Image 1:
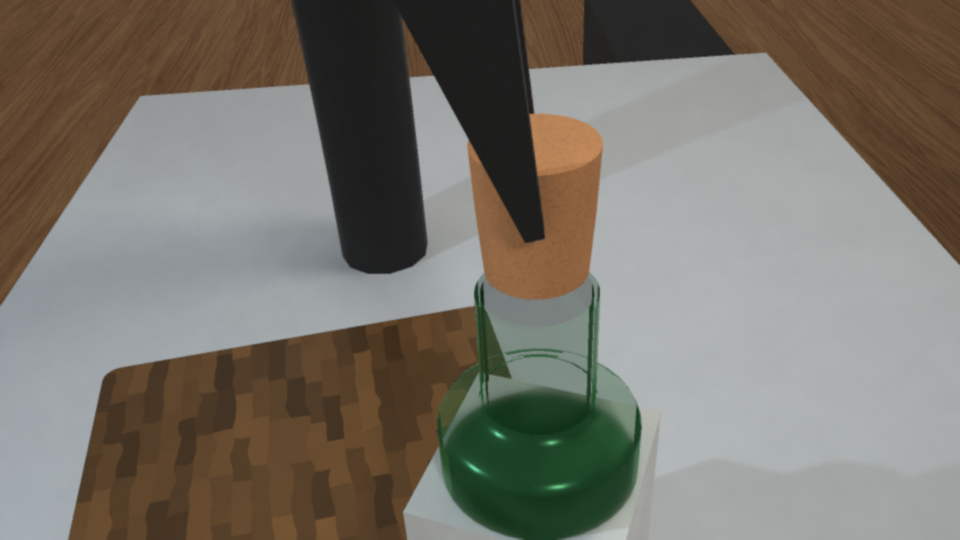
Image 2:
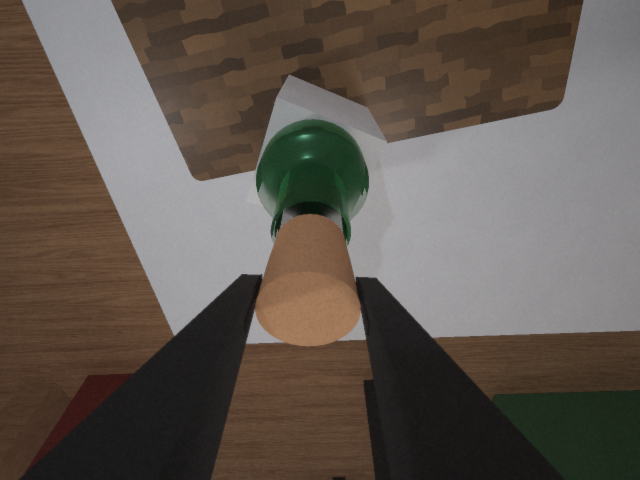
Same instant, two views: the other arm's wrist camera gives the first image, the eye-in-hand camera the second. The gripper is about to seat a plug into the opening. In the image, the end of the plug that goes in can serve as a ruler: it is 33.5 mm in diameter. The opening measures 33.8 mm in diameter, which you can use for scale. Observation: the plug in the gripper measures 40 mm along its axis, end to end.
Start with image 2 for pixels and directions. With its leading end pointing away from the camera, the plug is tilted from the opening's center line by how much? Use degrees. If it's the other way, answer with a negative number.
0

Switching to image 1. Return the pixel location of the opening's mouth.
(536, 290)

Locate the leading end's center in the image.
(536, 267)

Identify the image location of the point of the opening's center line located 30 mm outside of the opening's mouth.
(535, 203)

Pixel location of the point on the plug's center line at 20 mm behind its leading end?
(535, 208)

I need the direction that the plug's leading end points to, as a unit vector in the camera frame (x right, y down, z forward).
[0.05, 0.81, 0.58]

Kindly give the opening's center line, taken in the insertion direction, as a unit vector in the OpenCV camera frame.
[0.05, 0.82, 0.58]

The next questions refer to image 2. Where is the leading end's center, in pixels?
(310, 244)

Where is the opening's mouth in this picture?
(311, 233)

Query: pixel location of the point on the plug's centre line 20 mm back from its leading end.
(309, 273)

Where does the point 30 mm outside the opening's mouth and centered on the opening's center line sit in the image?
(309, 276)

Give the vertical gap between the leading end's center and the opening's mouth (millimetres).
8.3

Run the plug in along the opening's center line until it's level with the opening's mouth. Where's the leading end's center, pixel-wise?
(310, 233)

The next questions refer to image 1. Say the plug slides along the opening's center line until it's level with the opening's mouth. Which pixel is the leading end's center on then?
(536, 290)
